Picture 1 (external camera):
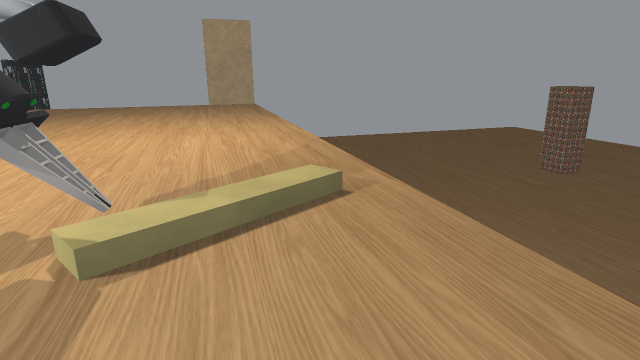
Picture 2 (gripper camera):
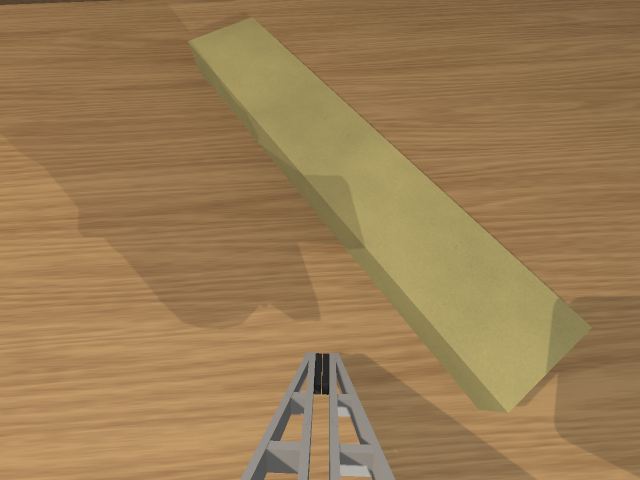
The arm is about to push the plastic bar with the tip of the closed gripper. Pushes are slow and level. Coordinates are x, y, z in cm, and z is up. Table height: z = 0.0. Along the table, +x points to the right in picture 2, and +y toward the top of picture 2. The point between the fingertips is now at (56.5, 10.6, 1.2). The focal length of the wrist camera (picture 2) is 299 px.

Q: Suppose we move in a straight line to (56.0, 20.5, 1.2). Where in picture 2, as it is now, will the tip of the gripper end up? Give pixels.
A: (310, 144)

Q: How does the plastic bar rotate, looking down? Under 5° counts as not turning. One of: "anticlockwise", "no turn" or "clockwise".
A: no turn

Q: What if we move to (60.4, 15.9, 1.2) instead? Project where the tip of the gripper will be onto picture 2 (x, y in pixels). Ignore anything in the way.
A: (411, 225)
